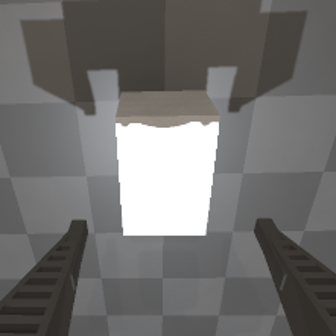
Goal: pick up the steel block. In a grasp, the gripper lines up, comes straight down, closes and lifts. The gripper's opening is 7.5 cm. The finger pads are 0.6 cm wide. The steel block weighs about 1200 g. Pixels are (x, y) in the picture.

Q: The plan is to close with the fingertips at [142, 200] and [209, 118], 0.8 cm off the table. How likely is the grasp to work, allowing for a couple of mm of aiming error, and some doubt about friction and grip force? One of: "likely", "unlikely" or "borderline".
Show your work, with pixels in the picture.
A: Way in: a finger hits the steel block at [135, 231].
Answer: unlikely
